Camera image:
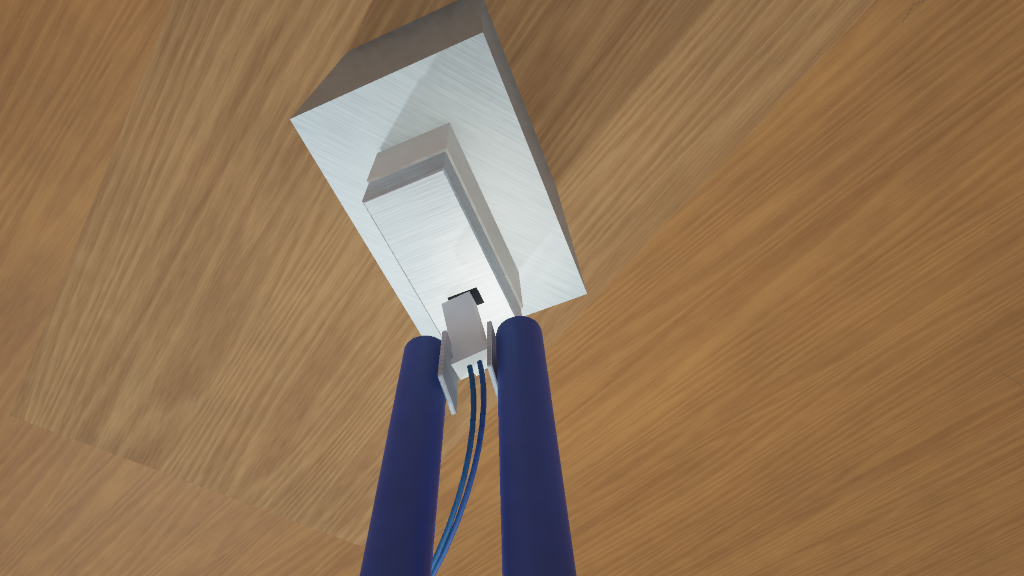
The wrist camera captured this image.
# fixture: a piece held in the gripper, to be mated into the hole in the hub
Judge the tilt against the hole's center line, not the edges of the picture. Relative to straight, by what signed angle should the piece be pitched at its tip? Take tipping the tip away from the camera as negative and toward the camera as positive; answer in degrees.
-2°
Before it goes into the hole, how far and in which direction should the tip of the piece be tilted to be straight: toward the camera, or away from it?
2° away from the camera
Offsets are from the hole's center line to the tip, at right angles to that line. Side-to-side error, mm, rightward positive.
-1.8 mm
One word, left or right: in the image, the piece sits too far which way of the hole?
left
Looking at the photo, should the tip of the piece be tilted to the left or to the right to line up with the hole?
To the right.
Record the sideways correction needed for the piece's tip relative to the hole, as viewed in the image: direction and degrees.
Right, 10°
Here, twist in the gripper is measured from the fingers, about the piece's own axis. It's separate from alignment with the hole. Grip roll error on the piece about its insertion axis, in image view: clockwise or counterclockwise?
counterclockwise
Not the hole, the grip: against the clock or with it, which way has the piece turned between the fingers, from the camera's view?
against
